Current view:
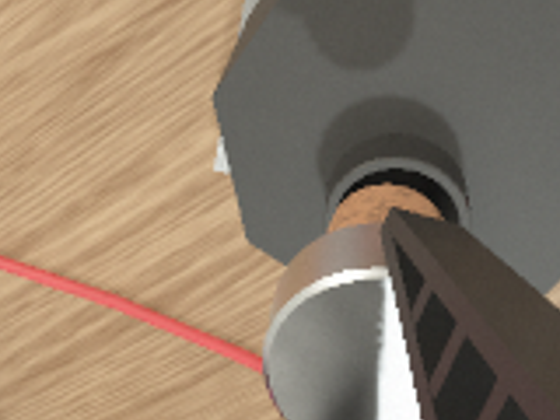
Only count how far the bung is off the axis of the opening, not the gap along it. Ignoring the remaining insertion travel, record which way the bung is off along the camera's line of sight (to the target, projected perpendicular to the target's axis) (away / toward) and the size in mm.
Toward, 11.6 mm
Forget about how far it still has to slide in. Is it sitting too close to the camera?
Yes
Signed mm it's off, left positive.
1.8 mm
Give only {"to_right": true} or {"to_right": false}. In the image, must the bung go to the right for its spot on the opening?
{"to_right": true}
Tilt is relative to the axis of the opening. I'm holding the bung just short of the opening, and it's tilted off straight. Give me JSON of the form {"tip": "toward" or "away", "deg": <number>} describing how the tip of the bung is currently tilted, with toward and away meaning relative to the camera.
{"tip": "toward", "deg": 2}
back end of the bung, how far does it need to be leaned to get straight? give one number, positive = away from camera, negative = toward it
-2°
